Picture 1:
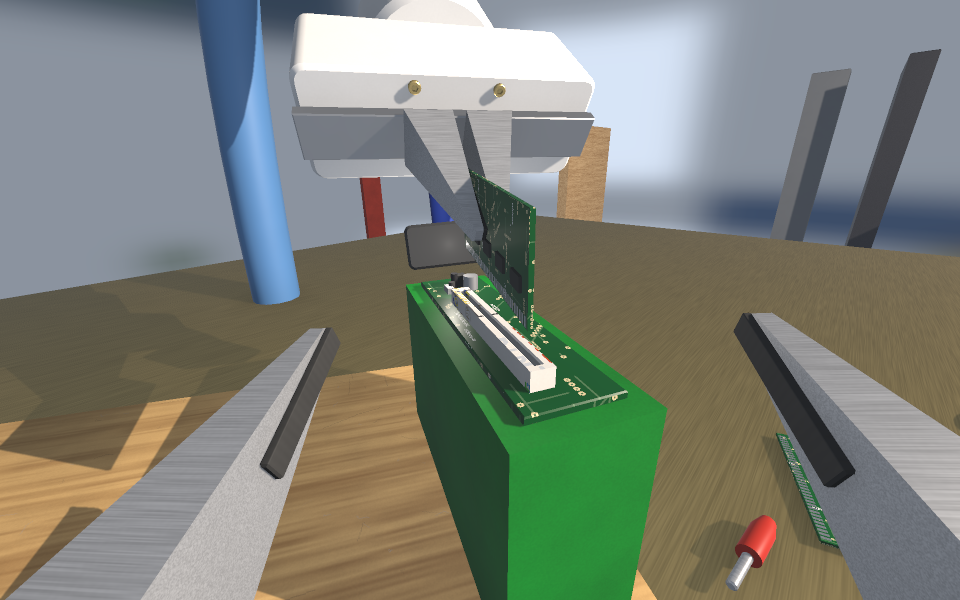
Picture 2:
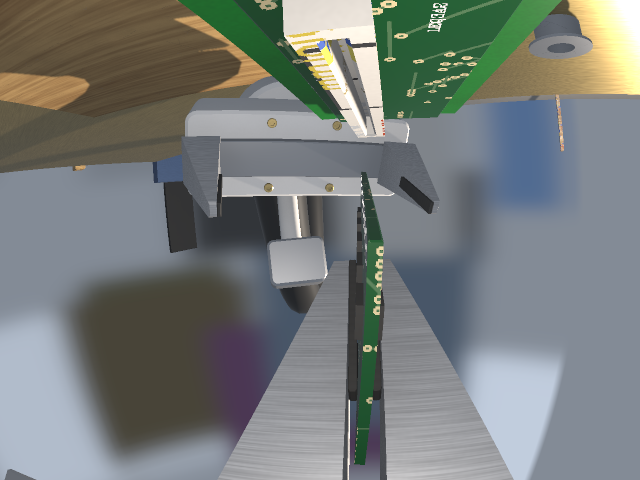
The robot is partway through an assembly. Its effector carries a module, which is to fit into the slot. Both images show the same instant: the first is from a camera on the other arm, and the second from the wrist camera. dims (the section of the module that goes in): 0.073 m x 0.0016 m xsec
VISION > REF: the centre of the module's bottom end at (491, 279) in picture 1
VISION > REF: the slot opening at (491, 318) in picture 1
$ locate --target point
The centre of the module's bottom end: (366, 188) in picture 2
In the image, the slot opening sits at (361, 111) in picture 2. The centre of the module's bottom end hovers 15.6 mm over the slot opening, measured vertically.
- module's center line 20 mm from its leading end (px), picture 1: (489, 225)
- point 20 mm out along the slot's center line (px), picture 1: (490, 267)
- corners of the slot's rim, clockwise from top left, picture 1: (459, 290), (464, 290), (540, 361), (533, 363)
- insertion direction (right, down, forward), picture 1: [0.02, 0.94, 0.35]
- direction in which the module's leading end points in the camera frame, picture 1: [0.04, 0.88, 0.47]
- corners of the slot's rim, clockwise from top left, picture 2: (323, 46), (345, 43), (374, 135), (367, 135)
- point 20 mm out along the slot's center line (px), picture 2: (367, 210)
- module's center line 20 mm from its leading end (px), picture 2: (364, 281)
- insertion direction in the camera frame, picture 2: [-0.06, -0.99, -0.15]
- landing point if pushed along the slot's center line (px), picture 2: (362, 112)
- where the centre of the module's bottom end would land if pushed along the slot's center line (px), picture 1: (491, 318)
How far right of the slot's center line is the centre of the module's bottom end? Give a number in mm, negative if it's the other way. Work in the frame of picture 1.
0
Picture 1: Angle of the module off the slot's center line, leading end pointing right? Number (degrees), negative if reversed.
1.4
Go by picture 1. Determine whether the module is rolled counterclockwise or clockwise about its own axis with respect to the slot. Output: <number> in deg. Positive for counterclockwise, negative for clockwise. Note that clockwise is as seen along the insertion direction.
-4.8
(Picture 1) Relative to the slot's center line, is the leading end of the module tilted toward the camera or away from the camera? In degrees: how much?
8.2° away
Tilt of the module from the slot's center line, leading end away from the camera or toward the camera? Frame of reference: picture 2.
toward
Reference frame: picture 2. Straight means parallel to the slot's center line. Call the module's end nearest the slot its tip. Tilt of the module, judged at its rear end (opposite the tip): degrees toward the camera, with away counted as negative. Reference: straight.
-7.3°
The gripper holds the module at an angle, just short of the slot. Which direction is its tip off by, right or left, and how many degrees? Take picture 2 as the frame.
Right, 3.9 degrees
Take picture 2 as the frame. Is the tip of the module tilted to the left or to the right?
The tip is tilted to the right.
